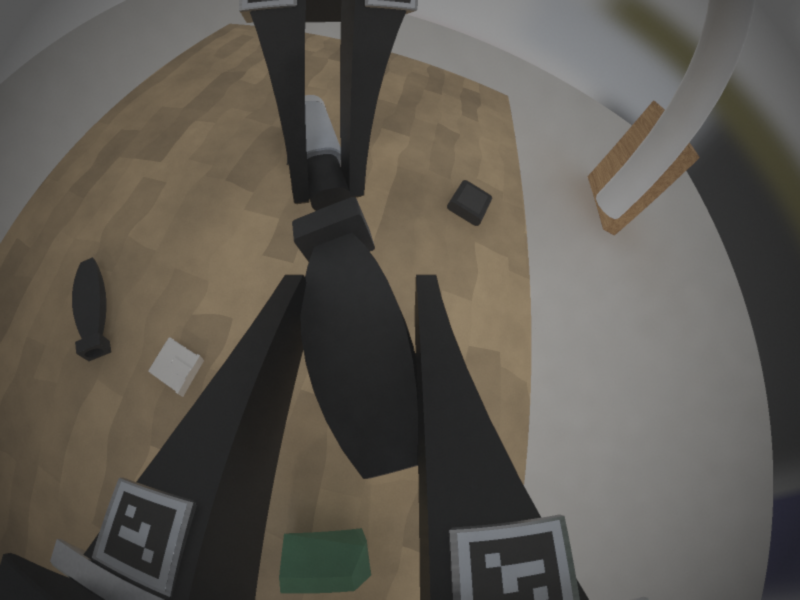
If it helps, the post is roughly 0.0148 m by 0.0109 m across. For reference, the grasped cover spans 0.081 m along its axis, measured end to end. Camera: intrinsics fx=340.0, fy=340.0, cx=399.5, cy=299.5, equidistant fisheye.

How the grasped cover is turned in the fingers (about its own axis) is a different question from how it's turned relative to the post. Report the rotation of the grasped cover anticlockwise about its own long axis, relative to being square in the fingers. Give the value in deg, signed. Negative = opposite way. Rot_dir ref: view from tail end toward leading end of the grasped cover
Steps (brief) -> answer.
Across its leading end, its midline runs from (302, 237) to (363, 214)
Square in the fingers, that would run from (300, 233) to (364, 218)
So it's rolled about 12° anticlockwise
Answer: 12

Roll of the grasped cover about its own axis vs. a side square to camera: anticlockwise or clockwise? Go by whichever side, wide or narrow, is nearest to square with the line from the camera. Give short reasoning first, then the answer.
Across its leading end, its midline runs from (302, 237) to (363, 214)
Square to the camera, that would run from (299, 233) to (364, 219)
So it's rolled about 12° anticlockwise
Answer: Anticlockwise

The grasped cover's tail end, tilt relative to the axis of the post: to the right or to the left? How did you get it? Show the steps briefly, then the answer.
Leading end at (332, 226)
50 mm back along its center line: (362, 358)
If it were straight, that would be at (371, 356)
The difference has a component of 9.3 px to the left
At about 3.72 px/mm, that's 9.3 / 3.72 = 2.5 mm
Its tail end leans asin(2.5 / 50) = 3° that way, so its leading end points to the right
Answer: Left

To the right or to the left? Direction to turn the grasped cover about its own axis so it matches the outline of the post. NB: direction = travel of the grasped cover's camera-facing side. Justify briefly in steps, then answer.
Across its leading end, its midline runs from (302, 237) to (363, 214)
Matched to the post, that would run from (299, 231) to (364, 220)
So it's rolled about 17° to the left
Answer: Right

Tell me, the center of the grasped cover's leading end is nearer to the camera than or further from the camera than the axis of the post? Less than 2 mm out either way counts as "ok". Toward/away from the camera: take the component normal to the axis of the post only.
Further

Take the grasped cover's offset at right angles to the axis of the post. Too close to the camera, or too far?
Too far.

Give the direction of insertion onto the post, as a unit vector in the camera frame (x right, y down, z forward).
[-0.32, -0.82, 0.48]

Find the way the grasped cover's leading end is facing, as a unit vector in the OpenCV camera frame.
[-0.27, -0.82, 0.50]

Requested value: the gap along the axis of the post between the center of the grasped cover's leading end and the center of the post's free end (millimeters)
10.1

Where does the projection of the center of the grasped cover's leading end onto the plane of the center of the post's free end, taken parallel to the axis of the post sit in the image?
(327, 207)
